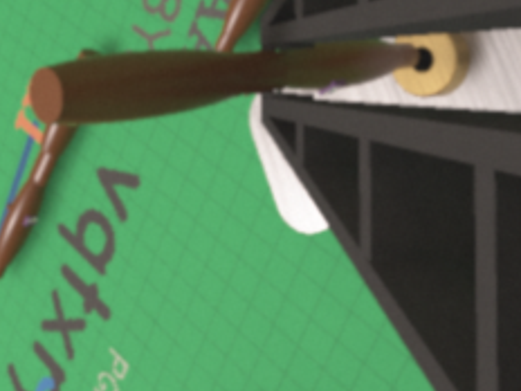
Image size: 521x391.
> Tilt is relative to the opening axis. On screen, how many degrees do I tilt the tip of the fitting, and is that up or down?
4°, down

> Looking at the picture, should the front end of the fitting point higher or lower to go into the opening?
lower

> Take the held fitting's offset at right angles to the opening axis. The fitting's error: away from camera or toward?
Toward the camera.

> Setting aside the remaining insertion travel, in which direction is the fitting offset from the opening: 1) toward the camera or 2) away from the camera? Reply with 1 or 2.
1

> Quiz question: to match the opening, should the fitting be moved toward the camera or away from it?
Away from it

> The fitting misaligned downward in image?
No

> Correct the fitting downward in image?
Yes

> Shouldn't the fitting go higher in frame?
No

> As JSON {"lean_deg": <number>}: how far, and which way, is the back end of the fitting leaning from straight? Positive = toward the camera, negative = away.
{"lean_deg": -4}
